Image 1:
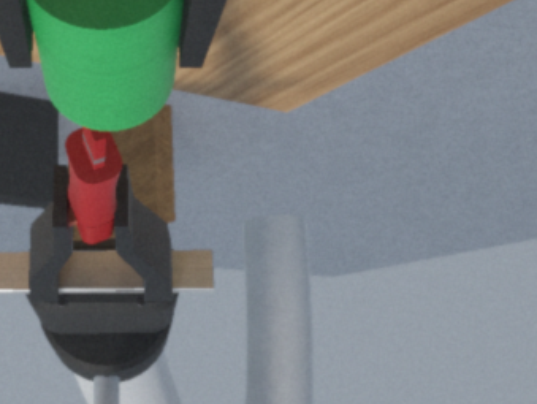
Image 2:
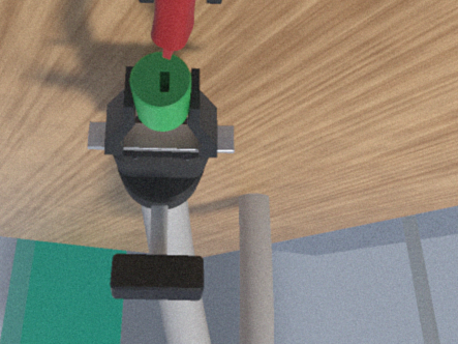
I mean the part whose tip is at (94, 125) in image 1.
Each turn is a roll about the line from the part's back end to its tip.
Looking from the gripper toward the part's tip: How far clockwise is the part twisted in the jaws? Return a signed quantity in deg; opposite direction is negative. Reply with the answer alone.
20.9
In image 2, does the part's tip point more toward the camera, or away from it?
away
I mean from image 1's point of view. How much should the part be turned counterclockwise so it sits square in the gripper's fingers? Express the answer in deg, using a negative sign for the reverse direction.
-20.9
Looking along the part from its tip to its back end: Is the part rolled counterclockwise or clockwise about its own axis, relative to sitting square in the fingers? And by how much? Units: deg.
20.9 deg counterclockwise
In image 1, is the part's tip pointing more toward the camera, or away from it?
toward
